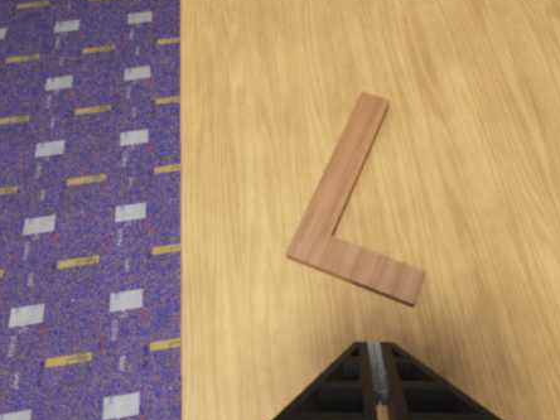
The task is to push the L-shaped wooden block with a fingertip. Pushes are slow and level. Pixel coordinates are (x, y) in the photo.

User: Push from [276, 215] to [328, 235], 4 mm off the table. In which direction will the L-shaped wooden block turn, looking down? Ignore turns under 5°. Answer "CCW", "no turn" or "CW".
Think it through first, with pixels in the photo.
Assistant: In the photo, it goes mostly right.
The center of mass is at [350, 203].
The push's line passes below the center of mass.
Pushing right, below the center of mass, turns it counterclockwise.
Answer: CCW
